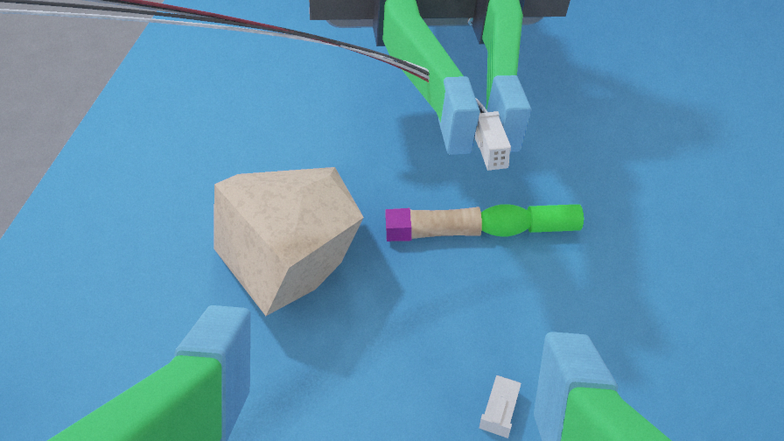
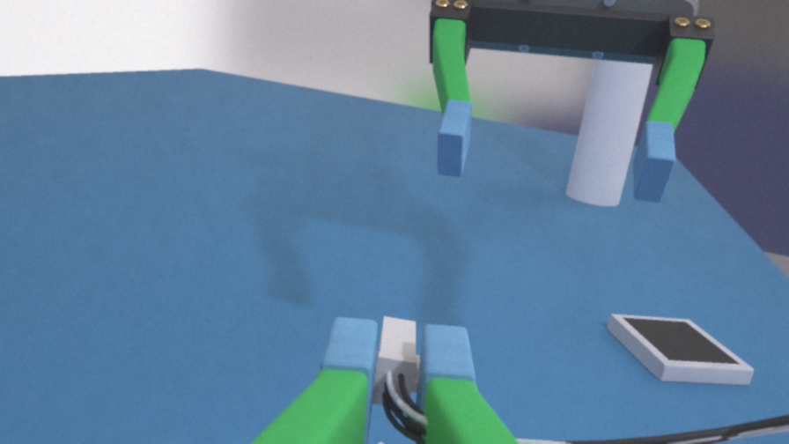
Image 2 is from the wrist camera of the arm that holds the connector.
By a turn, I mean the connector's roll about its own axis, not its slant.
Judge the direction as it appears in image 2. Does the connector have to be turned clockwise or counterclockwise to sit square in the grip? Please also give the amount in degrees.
counterclockwise, 5.6°
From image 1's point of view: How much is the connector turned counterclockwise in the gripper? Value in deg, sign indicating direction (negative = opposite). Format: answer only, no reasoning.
5.6
